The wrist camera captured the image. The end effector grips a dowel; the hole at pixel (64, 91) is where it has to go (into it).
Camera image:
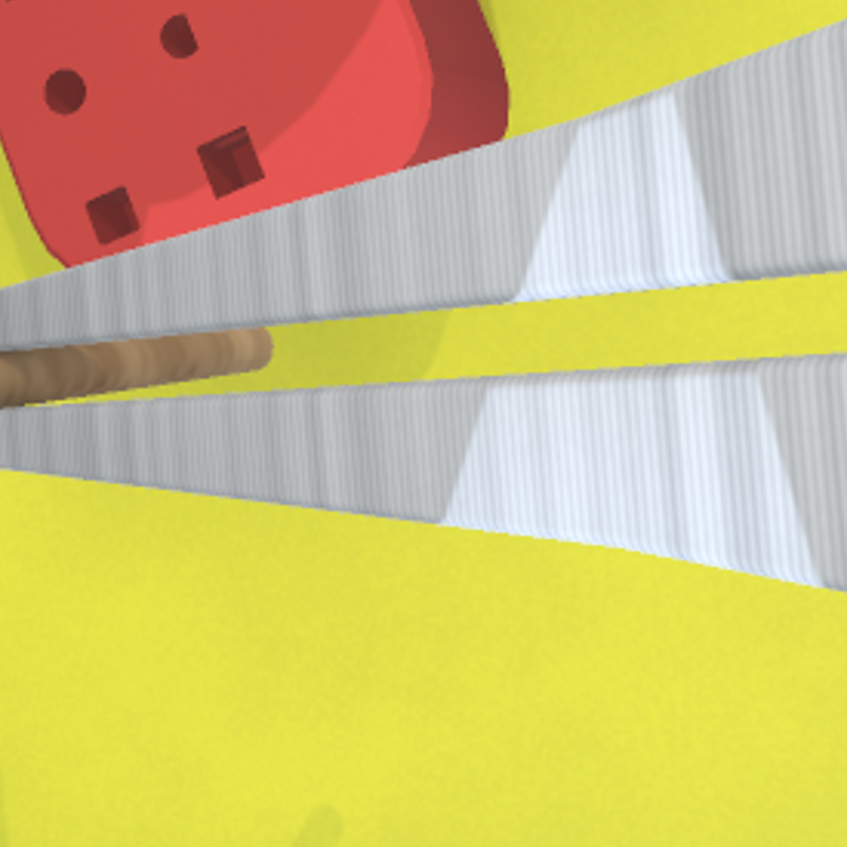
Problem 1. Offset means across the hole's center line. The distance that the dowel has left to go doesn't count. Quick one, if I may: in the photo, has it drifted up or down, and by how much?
Down, 23 mm
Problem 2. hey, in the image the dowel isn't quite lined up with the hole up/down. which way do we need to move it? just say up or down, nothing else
up
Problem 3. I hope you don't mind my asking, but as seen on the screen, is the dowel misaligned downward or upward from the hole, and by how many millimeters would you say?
Downward, 23 mm
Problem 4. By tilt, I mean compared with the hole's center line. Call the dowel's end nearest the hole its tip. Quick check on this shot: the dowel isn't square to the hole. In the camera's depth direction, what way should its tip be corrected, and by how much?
Away from the camera, 12.6°
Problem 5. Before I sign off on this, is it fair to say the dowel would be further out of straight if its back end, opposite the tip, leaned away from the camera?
Yes
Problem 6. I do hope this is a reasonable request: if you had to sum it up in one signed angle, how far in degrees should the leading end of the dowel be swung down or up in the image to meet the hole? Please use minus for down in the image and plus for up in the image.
-2.2°
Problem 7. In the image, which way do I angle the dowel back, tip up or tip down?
Tip down
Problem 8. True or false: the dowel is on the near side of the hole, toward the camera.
True
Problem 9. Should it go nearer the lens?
No
